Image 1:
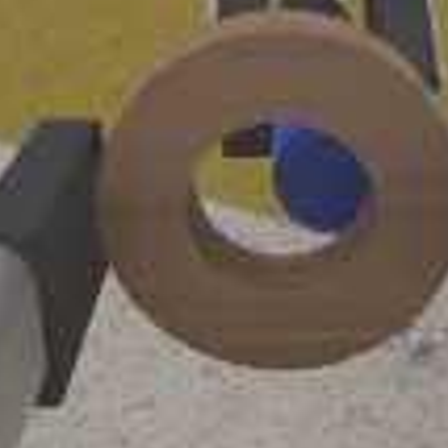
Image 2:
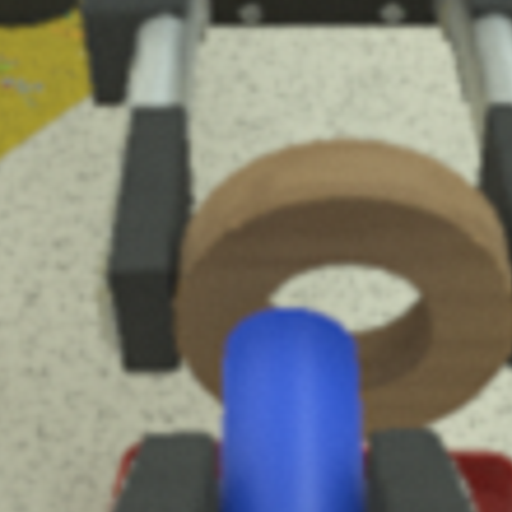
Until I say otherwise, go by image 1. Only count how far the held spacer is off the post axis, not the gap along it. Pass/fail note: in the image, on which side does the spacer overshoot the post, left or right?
Left
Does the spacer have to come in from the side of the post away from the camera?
No
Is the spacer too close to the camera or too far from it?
Too close
